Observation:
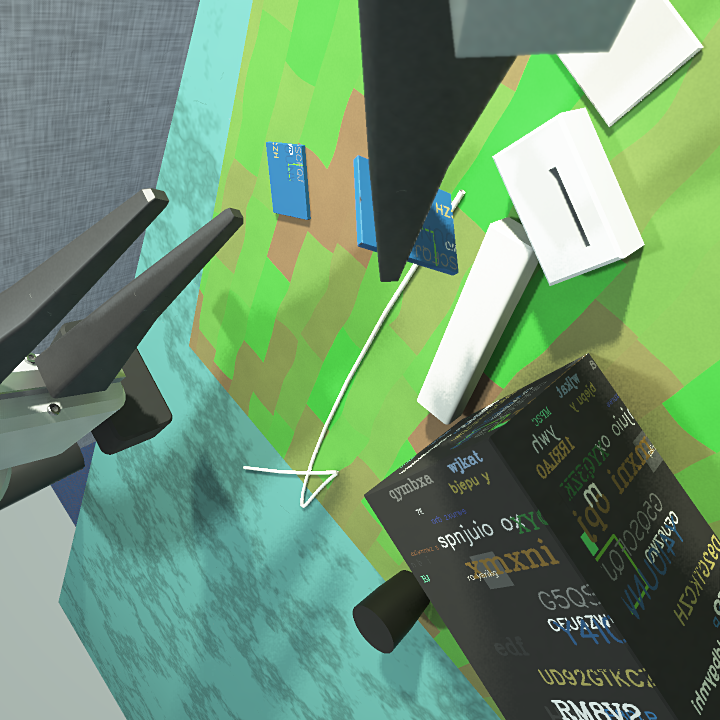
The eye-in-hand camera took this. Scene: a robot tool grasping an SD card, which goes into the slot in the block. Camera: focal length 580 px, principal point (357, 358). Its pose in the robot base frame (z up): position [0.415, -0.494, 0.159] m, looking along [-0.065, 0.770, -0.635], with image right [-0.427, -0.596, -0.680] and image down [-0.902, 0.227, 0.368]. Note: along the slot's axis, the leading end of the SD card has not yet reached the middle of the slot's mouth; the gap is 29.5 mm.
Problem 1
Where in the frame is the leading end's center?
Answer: (452, 234)
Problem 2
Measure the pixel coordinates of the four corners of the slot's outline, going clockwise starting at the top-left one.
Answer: (548, 170), (555, 166), (590, 245), (582, 249)
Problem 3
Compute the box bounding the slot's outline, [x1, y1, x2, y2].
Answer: [548, 166, 590, 249]
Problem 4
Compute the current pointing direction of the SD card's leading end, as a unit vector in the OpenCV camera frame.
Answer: [0.81, 0.14, 0.57]
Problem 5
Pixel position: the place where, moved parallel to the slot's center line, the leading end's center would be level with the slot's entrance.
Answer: (508, 211)
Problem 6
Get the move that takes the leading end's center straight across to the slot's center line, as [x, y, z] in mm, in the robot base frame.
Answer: [-7.1, -18.0, 0.0]
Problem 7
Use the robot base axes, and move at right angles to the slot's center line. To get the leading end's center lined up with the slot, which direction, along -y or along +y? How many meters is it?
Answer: -y, 0.0180 m
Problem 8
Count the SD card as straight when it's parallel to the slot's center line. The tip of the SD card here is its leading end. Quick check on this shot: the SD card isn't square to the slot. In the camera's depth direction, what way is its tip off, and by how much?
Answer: Toward the camera, 3°
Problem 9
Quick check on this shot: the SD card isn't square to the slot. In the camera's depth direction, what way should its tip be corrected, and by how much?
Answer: Away from the camera, 3°
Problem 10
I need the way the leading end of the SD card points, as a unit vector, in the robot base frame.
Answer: [-0.51, -0.01, -0.86]
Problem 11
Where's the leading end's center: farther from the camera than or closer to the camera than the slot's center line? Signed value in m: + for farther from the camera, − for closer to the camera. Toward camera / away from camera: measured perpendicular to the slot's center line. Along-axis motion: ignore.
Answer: 0.0185
